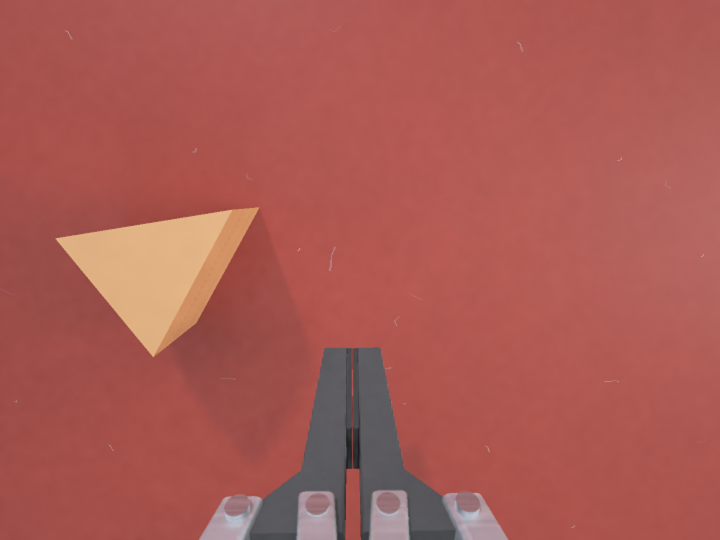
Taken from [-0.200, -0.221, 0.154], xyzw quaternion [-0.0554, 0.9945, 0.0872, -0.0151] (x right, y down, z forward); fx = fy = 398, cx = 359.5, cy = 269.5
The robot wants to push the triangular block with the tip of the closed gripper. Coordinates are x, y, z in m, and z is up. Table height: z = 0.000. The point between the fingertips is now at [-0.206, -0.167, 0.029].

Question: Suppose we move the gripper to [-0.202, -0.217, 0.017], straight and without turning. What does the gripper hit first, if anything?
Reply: Nothing

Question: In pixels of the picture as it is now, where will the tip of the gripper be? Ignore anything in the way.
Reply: [355, 211]
